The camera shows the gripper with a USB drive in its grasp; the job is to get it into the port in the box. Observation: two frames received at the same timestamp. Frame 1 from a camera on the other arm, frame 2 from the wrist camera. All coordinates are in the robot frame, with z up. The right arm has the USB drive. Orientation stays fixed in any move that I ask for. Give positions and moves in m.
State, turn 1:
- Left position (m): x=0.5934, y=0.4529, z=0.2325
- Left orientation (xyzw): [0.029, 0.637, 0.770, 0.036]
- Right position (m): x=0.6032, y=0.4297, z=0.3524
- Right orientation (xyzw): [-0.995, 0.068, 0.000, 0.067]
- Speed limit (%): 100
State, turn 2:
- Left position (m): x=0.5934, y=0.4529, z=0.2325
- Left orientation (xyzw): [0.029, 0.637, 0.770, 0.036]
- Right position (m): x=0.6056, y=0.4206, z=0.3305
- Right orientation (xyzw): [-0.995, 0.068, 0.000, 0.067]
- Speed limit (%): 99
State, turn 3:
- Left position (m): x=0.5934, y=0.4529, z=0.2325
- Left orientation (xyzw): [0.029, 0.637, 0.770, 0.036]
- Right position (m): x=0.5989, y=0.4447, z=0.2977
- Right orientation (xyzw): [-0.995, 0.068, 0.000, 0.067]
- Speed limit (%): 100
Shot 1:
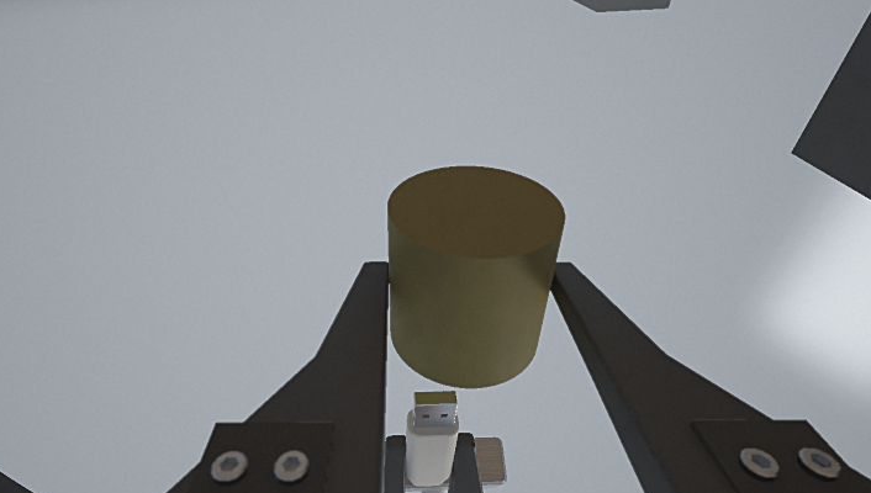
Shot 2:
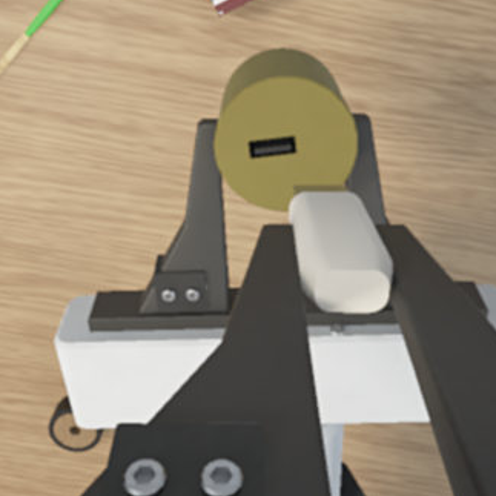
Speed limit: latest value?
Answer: 100%
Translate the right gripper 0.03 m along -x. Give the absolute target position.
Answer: x=0.5689, y=0.4447, z=0.2977
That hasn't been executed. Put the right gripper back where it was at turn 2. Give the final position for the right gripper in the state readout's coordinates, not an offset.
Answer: x=0.6056, y=0.4206, z=0.3305
